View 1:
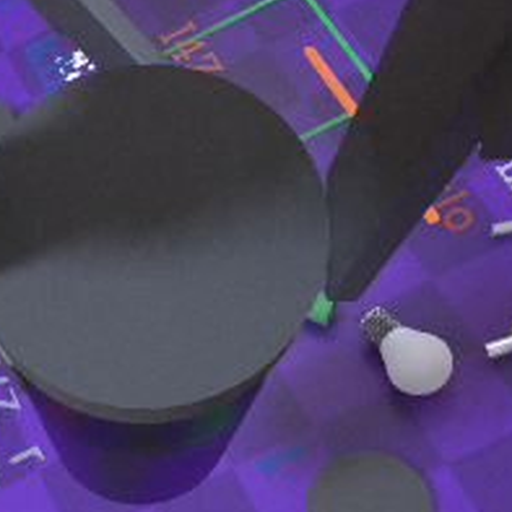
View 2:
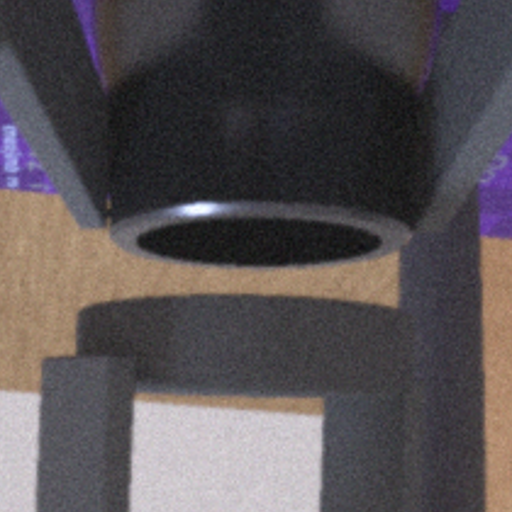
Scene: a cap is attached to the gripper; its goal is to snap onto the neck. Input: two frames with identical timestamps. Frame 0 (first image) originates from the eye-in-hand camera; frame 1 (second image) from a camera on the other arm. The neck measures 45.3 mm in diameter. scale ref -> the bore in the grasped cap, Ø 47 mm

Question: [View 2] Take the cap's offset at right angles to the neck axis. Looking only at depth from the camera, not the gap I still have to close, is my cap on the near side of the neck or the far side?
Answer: It's on the far side.
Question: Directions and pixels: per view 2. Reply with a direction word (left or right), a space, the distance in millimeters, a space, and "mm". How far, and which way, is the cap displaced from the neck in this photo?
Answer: left 2 mm
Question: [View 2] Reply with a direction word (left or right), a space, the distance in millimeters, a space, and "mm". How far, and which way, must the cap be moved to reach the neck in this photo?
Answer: right 2 mm
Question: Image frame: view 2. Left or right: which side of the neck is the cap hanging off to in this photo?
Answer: left
